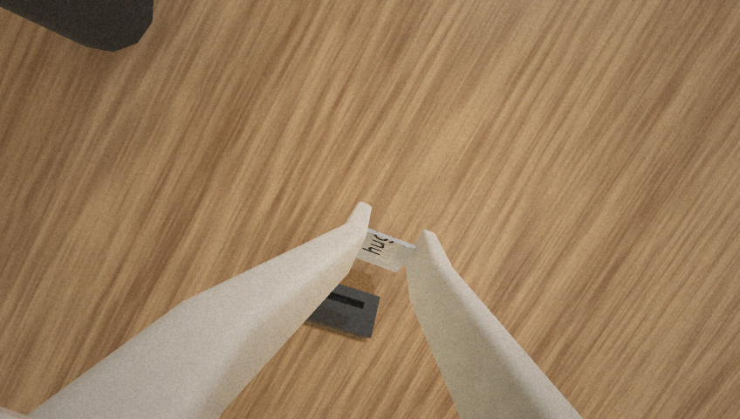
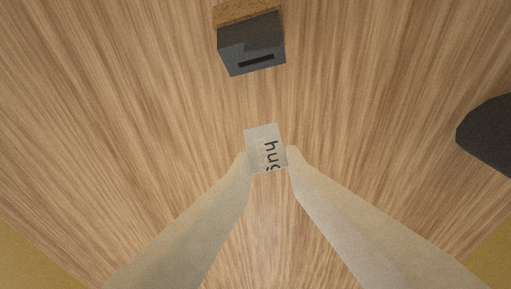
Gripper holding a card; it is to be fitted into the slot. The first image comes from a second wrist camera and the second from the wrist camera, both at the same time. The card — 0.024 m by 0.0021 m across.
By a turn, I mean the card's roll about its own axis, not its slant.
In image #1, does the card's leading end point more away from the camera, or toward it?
Away

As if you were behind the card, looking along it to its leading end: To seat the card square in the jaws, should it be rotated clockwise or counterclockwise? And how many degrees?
0°
